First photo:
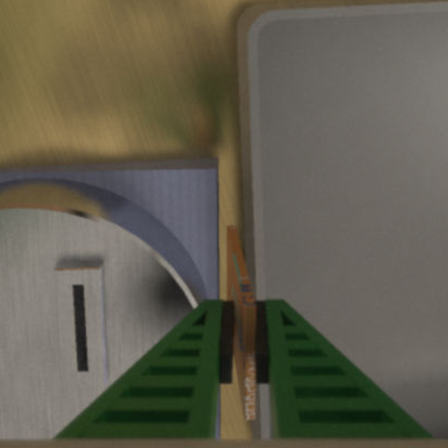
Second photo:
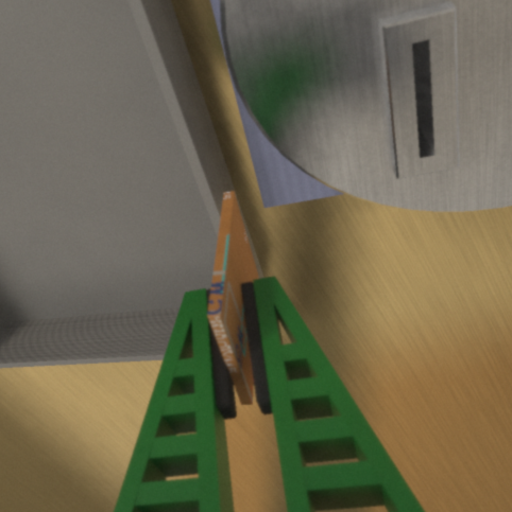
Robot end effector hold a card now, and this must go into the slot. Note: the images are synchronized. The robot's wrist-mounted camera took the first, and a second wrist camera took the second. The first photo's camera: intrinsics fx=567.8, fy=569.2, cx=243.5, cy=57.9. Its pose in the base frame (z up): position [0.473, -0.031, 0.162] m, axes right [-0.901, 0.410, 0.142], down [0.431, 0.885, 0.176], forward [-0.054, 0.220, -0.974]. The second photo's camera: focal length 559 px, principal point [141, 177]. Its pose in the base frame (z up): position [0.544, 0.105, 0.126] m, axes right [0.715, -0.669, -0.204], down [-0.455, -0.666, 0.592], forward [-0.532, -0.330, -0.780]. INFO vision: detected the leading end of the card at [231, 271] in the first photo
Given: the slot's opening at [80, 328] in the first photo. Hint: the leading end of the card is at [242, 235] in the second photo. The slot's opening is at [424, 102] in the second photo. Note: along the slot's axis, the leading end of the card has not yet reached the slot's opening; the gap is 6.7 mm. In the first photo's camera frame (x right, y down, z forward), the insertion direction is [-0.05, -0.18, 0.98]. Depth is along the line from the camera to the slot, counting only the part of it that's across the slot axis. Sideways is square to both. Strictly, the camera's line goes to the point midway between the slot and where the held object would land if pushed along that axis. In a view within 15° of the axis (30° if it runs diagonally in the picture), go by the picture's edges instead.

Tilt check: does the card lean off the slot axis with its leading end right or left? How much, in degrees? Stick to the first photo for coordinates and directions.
Left, 5°

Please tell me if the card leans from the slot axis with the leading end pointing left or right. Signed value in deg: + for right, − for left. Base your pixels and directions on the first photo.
-5

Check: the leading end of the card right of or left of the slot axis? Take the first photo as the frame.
Right

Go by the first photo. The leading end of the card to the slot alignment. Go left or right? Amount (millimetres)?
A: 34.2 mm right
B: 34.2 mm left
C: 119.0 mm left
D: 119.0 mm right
B

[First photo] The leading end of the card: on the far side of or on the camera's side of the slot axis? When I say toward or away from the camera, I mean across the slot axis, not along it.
Camera's side

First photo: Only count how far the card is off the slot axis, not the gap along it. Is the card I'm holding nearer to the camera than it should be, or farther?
It's nearer than it should be.
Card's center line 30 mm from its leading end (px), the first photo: [248, 357]
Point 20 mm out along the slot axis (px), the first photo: [59, 387]
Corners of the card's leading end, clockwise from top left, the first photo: [226, 225], [235, 224], [235, 315], [226, 316]
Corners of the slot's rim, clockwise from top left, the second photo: [411, 43], [429, 39], [434, 155], [419, 158]
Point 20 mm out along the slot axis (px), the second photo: [461, 162]
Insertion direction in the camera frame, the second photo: [0.12, -0.58, 0.81]
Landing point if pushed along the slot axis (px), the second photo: [241, 215]
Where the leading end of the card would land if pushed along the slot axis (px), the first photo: [230, 256]
